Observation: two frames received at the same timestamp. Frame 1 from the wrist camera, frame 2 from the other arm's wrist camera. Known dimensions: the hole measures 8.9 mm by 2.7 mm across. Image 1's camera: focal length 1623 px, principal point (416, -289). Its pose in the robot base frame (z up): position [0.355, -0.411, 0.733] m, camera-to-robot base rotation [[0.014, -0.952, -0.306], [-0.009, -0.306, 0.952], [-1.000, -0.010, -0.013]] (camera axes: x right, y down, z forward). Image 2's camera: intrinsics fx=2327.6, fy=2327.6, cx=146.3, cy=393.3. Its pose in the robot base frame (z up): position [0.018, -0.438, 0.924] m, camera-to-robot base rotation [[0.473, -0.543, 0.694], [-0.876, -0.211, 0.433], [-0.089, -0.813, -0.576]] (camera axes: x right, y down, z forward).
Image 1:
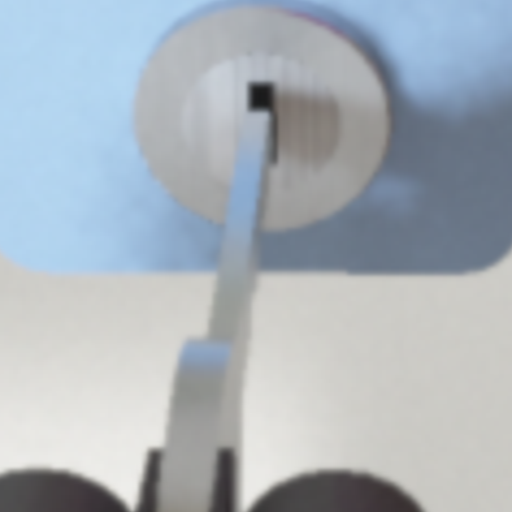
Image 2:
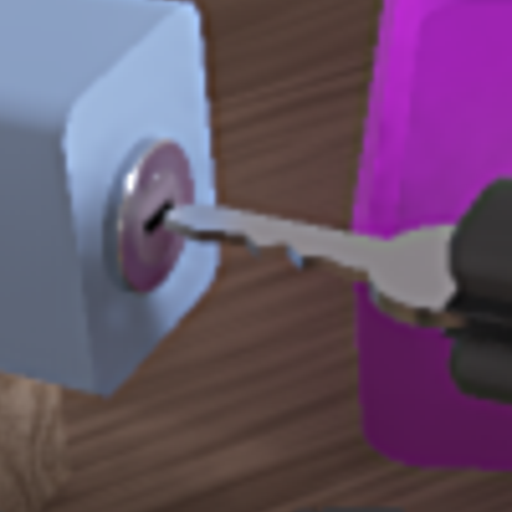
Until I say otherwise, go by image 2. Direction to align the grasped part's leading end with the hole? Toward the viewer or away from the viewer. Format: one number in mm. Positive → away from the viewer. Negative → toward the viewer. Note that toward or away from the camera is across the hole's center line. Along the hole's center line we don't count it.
0.0
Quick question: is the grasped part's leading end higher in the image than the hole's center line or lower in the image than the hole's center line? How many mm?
0.0 mm
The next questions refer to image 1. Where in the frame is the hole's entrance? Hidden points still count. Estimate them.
(262, 123)
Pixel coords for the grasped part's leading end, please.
(260, 134)
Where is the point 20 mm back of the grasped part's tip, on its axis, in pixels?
(239, 277)
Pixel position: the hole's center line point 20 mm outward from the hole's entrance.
(241, 262)
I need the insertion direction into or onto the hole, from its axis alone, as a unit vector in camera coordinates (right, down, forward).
[-0.01, -0.31, 0.95]
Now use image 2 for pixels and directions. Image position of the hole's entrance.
(158, 217)
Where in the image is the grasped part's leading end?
(168, 219)
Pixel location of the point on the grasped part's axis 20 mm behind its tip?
(289, 244)
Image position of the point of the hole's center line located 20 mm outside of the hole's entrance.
(279, 241)
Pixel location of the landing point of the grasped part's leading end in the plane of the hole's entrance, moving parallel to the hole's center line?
(158, 217)
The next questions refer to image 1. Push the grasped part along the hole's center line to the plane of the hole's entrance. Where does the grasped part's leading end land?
(261, 124)
